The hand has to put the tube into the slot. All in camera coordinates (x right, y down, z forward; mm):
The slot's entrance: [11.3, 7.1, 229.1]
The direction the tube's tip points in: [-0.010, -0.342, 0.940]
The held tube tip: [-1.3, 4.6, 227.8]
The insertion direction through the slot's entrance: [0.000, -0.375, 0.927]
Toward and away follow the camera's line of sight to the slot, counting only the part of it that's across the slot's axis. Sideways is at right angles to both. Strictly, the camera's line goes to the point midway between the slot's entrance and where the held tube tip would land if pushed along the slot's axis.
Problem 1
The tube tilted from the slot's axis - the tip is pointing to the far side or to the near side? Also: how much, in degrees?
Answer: far side, 2°
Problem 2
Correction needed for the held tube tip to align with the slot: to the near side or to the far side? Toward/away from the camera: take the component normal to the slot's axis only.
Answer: far side
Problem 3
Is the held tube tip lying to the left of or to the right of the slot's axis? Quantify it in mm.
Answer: left, 12.3 mm
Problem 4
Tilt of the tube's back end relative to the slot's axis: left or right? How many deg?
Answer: right, 1°
